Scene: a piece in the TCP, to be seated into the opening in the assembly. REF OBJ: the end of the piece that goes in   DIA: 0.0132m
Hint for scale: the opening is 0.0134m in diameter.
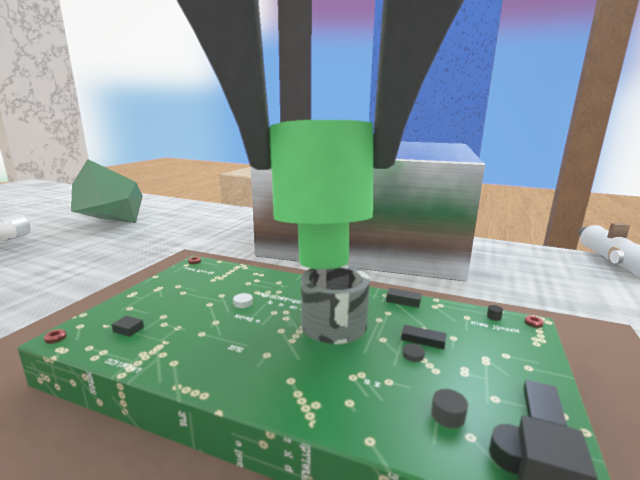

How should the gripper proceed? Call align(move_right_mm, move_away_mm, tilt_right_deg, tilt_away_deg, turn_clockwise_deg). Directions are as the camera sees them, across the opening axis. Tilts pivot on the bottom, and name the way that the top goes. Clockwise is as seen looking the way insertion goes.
align(3.0, -6.9, 2, -8, 0)

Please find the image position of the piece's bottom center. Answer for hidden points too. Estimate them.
(324, 262)

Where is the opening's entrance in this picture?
(335, 277)

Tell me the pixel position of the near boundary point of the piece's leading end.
(323, 269)

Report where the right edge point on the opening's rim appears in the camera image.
(362, 278)

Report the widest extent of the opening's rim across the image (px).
54

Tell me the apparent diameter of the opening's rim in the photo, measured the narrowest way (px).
23

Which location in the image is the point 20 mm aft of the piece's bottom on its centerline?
(322, 186)

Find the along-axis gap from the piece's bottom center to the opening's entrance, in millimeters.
1.1

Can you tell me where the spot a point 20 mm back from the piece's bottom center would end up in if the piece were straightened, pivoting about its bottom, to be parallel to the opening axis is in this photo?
(325, 188)

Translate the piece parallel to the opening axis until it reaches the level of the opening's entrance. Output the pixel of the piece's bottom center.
(324, 266)

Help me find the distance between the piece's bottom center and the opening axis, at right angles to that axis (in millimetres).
7.5
